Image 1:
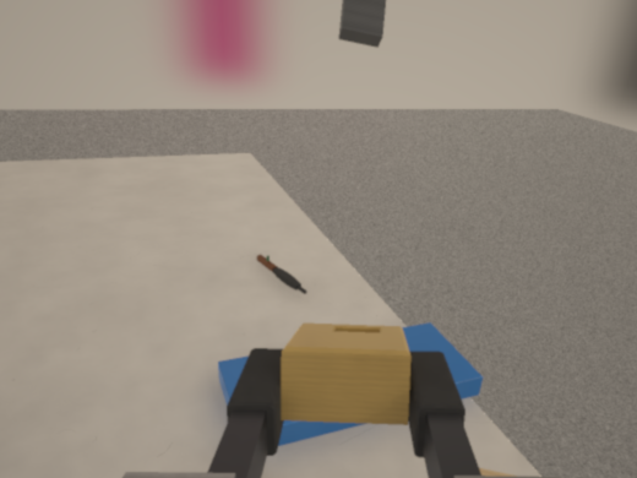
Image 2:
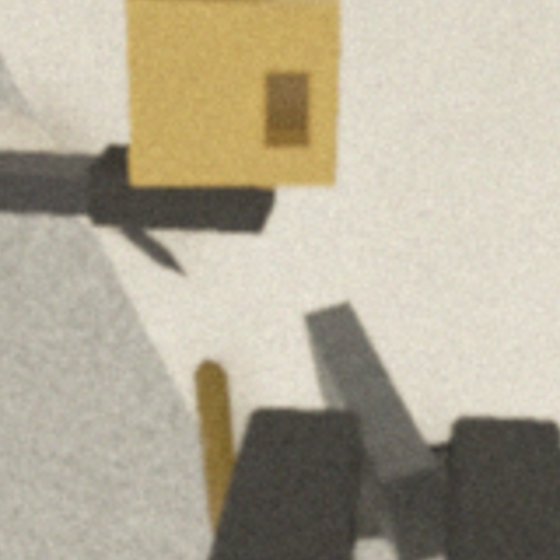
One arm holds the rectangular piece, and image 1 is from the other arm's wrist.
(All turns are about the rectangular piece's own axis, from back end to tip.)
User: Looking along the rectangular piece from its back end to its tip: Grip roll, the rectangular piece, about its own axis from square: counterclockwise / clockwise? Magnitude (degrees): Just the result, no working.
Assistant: Counterclockwise, 11°
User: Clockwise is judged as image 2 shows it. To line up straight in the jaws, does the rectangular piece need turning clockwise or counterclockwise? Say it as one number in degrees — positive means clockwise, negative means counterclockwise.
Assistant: 11
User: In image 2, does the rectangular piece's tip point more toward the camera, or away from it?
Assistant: Away
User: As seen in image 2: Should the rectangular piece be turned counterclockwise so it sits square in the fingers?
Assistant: No
